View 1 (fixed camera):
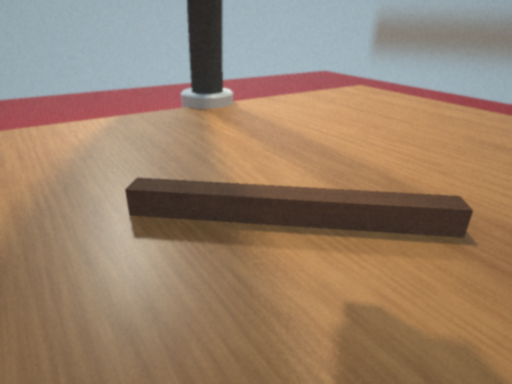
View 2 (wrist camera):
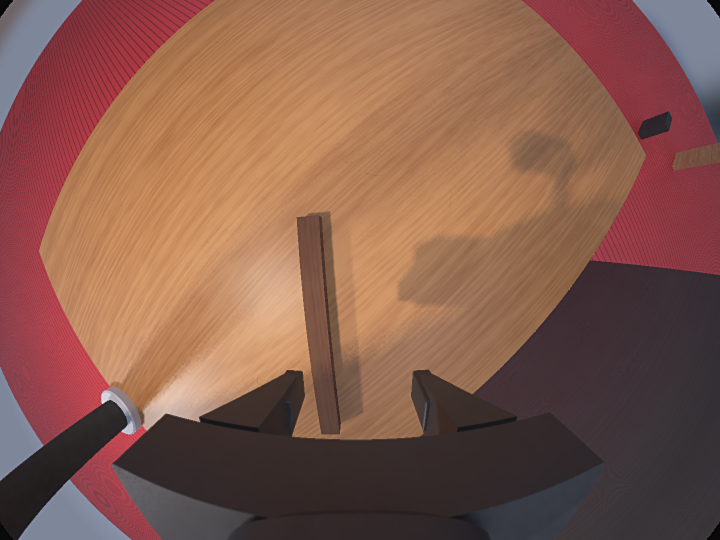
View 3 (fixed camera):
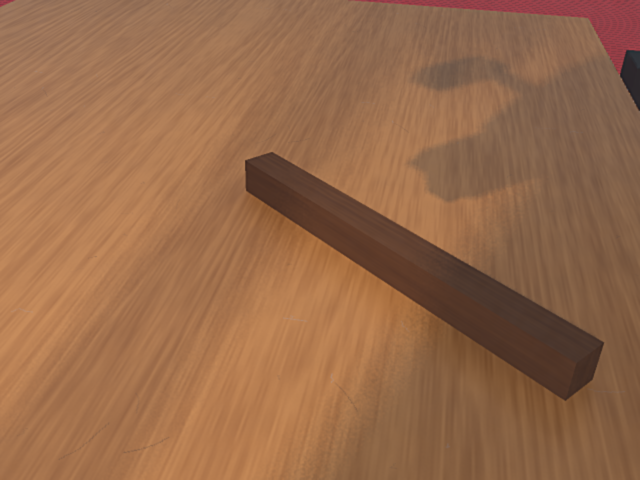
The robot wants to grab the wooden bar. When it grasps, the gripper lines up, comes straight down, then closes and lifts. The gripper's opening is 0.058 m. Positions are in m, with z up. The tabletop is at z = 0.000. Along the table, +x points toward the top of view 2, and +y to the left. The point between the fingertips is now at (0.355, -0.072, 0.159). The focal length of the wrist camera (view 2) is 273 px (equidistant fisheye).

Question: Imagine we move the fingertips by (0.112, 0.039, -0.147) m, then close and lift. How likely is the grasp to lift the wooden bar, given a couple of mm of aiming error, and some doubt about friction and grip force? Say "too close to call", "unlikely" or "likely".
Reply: too close to call

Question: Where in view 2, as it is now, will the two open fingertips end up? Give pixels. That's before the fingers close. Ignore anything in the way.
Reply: (292, 209) and (347, 208)

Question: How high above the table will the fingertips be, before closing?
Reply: 0.012 m

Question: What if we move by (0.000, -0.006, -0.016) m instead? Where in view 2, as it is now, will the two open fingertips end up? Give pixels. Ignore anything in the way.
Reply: (318, 372) and (416, 371)

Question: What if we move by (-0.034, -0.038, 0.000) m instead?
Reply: (373, 433) and (466, 425)

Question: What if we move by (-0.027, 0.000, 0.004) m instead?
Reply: (306, 427) and (409, 426)

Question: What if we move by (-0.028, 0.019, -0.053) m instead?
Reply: (294, 382) and (371, 384)

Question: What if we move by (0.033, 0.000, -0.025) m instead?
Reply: (308, 315) and (406, 315)

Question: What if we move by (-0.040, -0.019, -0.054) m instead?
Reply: (344, 396) and (419, 394)

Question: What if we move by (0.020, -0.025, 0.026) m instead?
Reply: (348, 375) and (478, 368)

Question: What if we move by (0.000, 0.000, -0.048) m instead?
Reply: (316, 351) and (399, 351)
